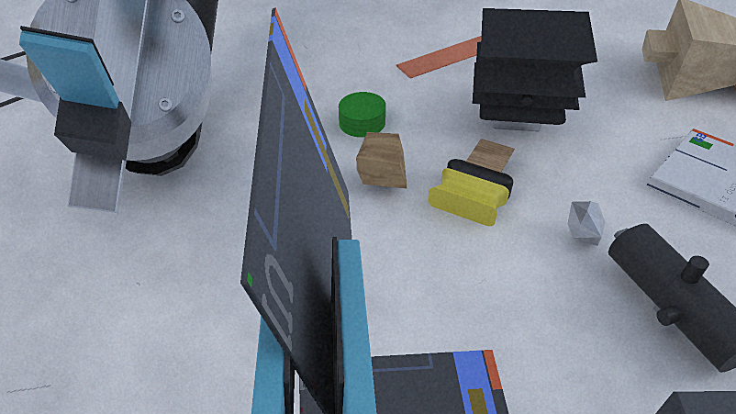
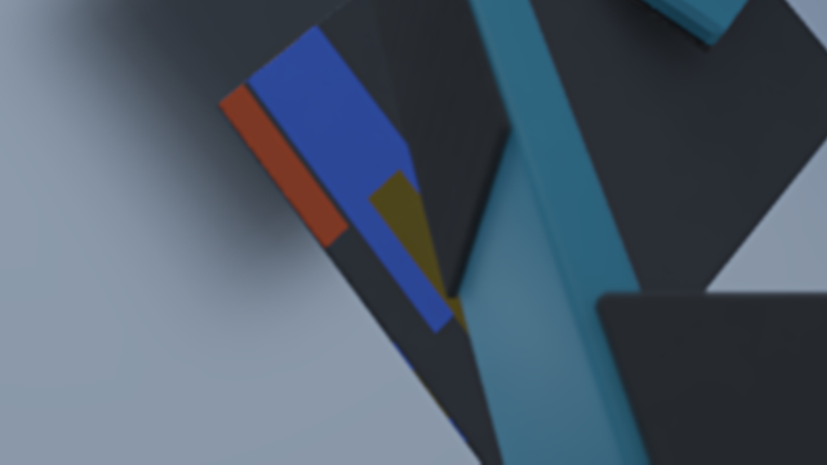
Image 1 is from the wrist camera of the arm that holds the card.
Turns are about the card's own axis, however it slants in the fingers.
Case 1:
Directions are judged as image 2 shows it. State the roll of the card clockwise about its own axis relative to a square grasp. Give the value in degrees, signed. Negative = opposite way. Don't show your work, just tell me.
+20
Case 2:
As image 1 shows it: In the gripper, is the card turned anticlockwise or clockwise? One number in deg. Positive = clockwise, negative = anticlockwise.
-20
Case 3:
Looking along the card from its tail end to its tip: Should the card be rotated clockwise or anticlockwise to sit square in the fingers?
Clockwise
